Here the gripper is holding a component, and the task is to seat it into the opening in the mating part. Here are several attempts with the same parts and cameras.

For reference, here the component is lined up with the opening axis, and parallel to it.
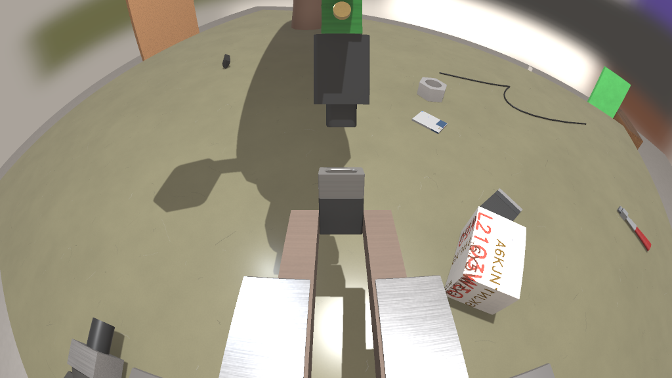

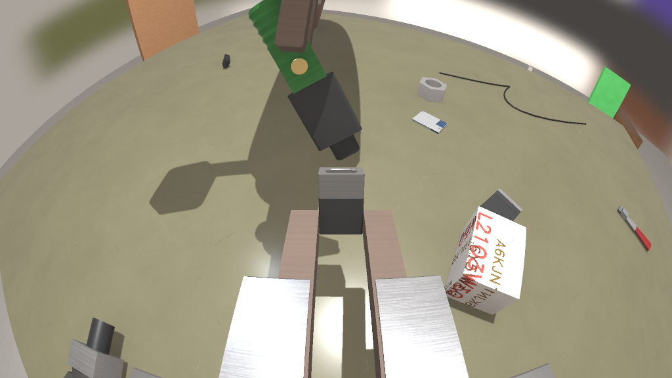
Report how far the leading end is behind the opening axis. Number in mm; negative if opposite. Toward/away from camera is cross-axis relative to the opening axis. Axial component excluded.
13.2
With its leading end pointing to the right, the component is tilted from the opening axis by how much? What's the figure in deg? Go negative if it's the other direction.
27
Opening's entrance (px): (341, 170)
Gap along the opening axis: 4.1 mm

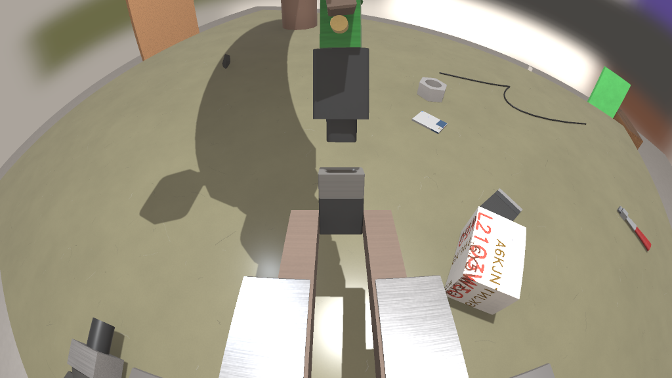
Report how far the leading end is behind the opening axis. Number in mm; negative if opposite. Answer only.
-1.7
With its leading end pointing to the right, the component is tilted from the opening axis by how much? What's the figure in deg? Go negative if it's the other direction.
0
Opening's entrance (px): (341, 170)
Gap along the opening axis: 12.0 mm

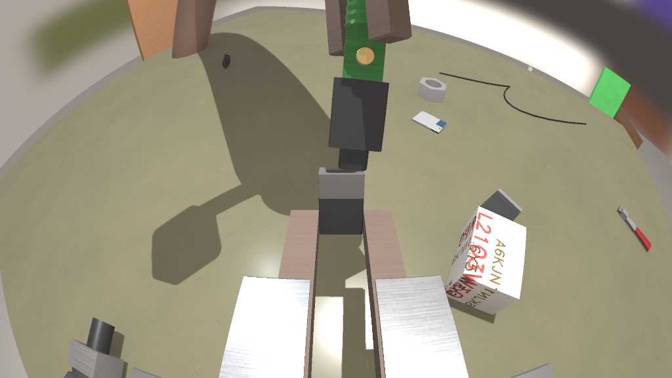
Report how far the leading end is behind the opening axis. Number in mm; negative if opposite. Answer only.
1.2
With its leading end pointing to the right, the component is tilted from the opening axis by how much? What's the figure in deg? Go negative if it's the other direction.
-5
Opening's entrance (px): (341, 170)
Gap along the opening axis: 0.6 mm

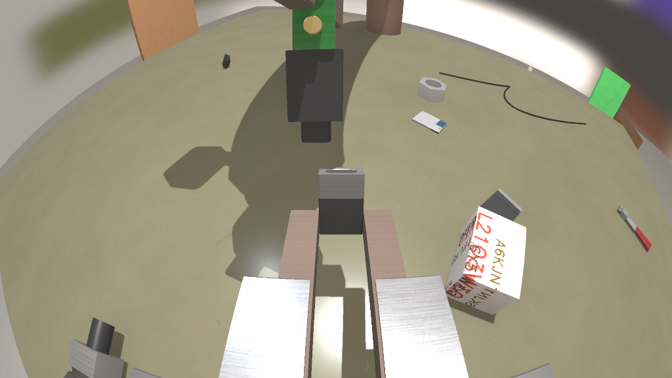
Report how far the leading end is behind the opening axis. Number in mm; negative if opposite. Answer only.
1.0
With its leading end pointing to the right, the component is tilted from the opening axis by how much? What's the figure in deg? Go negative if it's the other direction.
0
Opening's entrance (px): (341, 170)
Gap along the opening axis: 11.9 mm

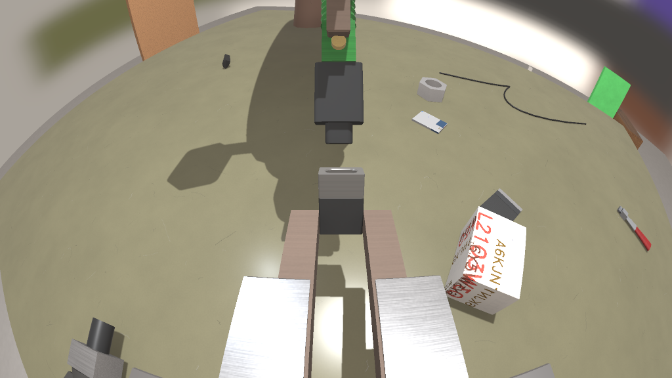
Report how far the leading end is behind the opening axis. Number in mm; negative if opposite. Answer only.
9.3
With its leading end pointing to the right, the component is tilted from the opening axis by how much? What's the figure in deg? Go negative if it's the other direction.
0
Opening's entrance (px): (341, 170)
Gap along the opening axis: 9.5 mm

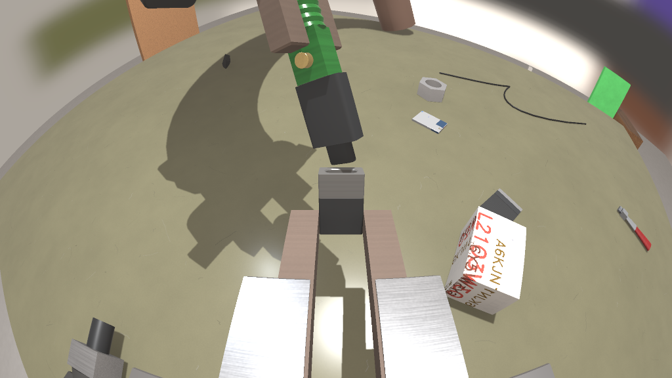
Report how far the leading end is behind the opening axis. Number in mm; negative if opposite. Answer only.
4.9
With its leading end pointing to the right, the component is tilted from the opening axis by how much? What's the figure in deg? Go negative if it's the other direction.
15
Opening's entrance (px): (341, 170)
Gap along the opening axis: 2.3 mm

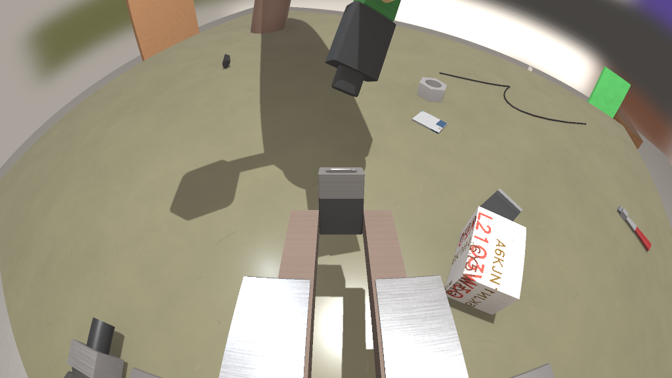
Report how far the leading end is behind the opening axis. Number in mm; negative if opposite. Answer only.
1.0
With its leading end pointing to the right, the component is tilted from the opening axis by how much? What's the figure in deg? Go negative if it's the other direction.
-18
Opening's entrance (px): (341, 170)
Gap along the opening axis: 31.1 mm
